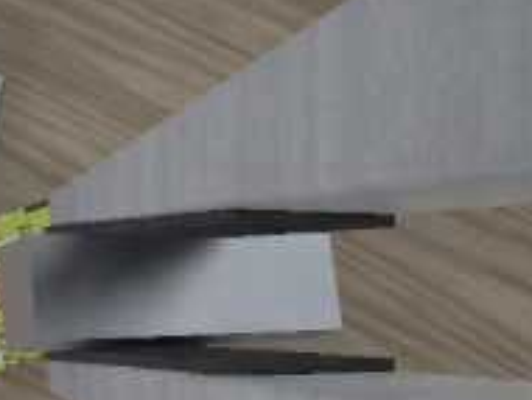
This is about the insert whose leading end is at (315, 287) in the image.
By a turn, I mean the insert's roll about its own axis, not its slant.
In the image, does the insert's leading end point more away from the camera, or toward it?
away
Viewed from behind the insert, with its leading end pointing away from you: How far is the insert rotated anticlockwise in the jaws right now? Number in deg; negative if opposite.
+11
